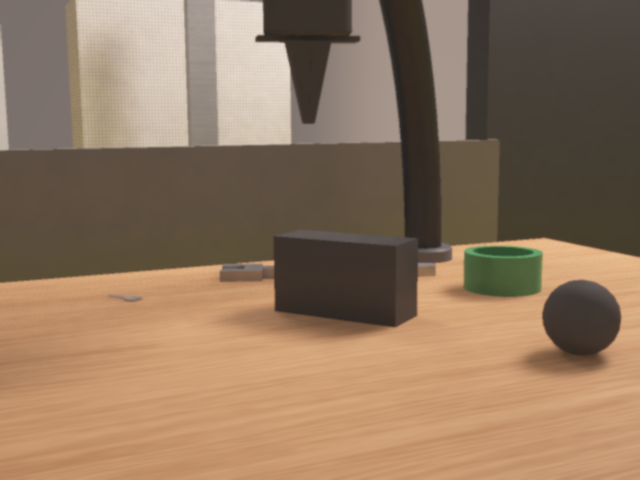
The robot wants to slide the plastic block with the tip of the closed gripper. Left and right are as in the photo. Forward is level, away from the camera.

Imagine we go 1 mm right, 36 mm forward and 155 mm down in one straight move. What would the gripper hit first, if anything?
The plastic block
